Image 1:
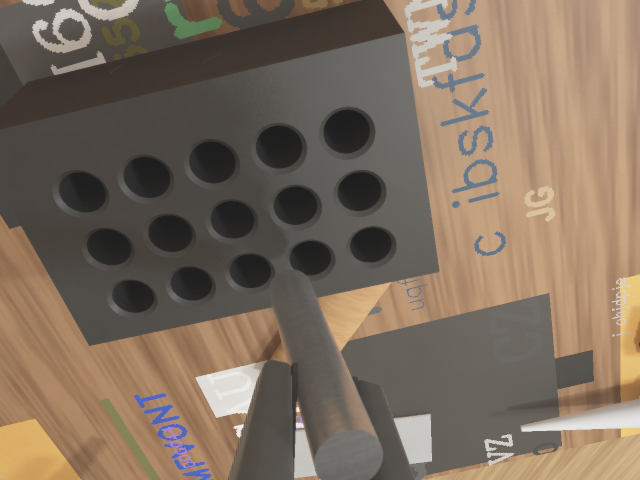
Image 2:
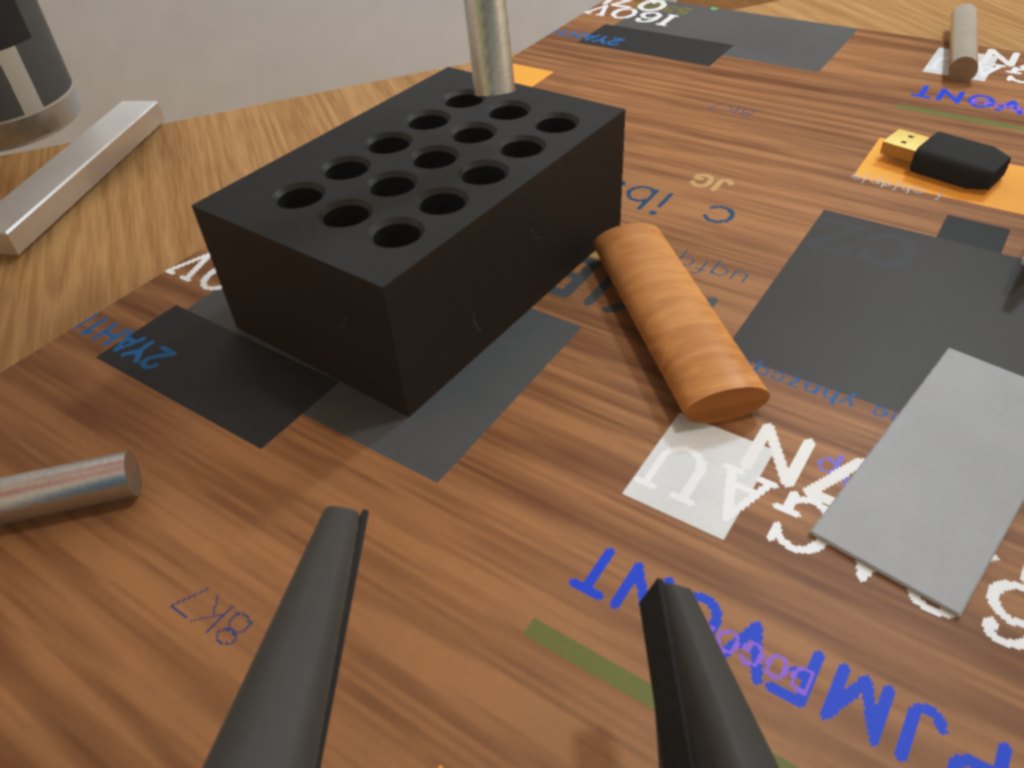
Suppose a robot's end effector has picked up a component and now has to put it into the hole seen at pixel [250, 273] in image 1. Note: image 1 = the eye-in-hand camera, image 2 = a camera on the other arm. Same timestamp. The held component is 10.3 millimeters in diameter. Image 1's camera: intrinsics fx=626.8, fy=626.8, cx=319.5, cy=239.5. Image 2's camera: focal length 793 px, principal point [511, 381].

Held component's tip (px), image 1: [290, 289]
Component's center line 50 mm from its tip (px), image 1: [330, 406]
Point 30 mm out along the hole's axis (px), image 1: [245, 350]
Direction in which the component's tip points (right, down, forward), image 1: [-0.18, -0.32, 0.93]
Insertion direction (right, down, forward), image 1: [-0.06, -0.53, 0.84]
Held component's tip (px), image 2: [495, 92]
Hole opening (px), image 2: [483, 172]
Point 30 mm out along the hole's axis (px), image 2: [472, 52]
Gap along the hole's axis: 15.6 mm
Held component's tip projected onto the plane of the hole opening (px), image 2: [499, 150]
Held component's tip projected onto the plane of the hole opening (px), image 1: [289, 253]
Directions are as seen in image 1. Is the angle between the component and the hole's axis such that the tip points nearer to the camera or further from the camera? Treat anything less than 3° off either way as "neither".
Further
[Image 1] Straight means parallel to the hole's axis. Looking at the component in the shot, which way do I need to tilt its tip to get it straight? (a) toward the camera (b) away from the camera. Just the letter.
a
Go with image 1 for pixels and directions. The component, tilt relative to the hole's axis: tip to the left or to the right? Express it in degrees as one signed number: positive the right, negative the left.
-6
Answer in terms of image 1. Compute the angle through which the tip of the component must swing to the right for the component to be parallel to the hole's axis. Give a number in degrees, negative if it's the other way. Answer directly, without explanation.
6
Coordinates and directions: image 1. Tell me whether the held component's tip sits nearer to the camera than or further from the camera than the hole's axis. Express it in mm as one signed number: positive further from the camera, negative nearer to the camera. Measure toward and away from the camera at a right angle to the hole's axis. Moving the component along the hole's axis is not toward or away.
-6.8
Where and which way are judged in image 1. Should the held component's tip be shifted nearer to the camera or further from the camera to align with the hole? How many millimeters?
Further, 6.8 mm
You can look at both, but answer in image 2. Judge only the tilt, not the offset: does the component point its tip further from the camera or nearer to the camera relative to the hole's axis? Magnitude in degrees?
Nearer, 15°
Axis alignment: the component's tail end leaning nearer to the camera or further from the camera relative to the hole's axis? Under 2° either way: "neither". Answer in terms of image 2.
Further
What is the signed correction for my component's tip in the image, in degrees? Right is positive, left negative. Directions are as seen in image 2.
-2°
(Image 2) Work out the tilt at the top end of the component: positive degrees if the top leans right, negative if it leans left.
-2°
